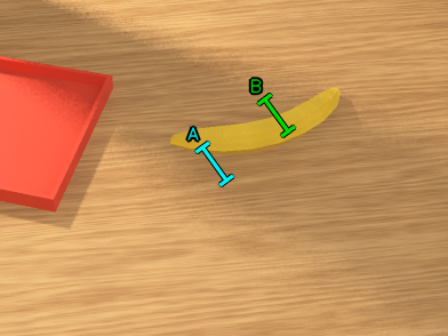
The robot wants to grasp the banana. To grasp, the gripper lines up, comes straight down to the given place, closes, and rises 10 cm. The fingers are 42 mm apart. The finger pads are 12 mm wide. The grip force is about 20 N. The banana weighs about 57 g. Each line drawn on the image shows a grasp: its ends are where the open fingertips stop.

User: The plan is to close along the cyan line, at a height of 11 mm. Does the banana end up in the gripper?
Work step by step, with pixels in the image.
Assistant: Open fingertips: [202, 147] and [226, 180]
Way in: a finger hits the banana at [209, 136].
Answer: No.
